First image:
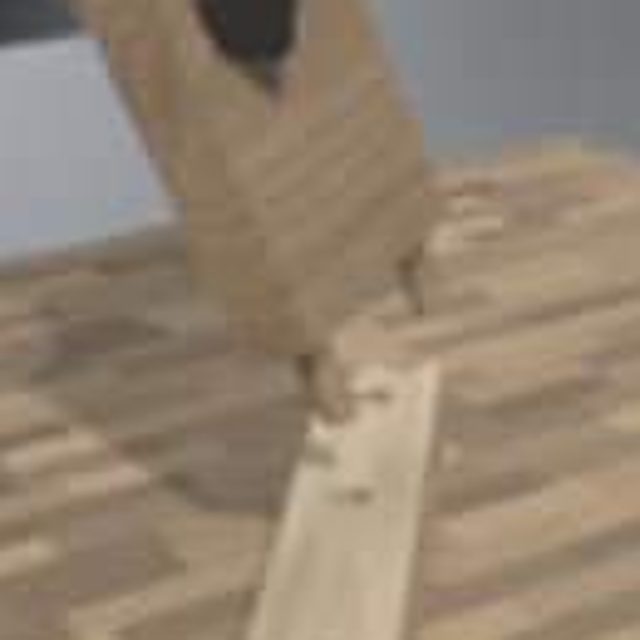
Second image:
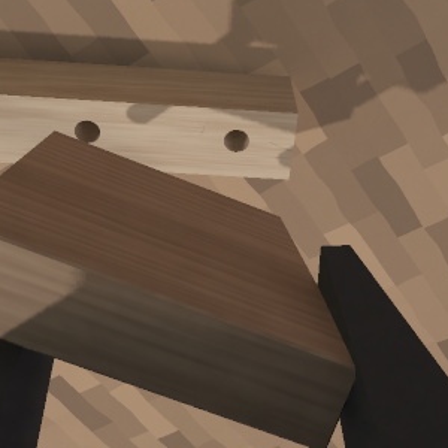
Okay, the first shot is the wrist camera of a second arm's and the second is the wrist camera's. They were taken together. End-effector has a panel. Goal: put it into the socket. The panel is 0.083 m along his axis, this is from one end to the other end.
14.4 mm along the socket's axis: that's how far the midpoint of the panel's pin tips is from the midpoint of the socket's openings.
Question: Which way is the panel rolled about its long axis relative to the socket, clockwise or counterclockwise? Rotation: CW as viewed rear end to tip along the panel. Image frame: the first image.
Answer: Clockwise
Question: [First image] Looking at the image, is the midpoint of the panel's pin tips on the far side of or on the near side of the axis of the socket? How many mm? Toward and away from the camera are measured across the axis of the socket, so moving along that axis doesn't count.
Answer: 0 mm
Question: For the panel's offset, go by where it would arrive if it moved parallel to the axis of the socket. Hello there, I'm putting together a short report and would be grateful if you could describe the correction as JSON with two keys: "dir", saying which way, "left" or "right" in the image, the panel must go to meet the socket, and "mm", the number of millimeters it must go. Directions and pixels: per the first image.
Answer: {"dir": "left", "mm": 6}
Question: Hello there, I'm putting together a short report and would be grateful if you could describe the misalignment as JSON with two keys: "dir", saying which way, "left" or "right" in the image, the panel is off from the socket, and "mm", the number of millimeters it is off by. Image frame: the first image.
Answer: {"dir": "right", "mm": 6}
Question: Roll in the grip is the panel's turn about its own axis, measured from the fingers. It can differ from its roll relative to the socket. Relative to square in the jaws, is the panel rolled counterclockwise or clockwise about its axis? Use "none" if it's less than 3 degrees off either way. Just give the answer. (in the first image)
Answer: Clockwise
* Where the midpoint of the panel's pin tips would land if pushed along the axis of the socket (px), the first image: [393, 441]
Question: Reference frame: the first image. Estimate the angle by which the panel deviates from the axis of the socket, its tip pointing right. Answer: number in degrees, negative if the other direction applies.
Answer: 21
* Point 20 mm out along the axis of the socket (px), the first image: [356, 333]
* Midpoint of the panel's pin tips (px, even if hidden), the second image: [160, 184]
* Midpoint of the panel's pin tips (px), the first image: [391, 362]
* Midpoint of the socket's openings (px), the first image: [361, 443]
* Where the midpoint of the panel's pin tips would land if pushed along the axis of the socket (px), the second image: [165, 153]
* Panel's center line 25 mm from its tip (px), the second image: [157, 212]
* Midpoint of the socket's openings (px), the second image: [162, 136]
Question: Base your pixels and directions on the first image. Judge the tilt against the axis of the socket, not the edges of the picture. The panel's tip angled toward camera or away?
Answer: toward
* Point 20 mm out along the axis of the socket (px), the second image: [155, 179]
